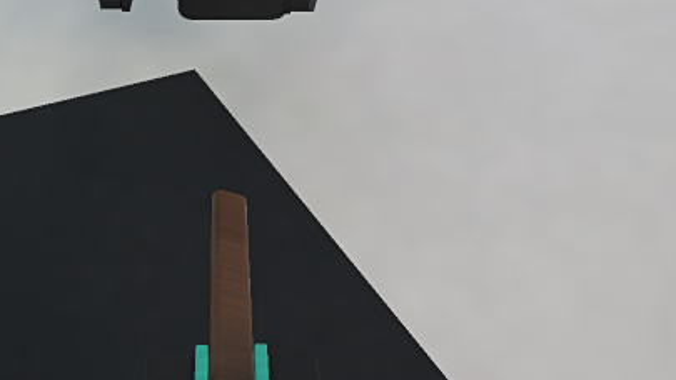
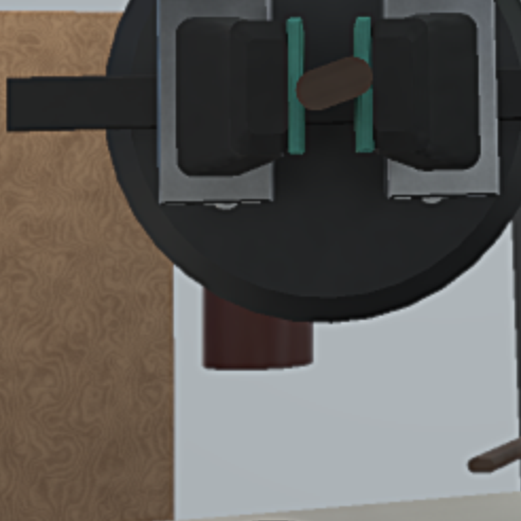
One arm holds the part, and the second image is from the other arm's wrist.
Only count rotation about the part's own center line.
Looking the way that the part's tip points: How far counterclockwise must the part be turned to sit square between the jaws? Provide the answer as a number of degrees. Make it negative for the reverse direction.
19
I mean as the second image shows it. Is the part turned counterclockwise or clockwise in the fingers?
counterclockwise
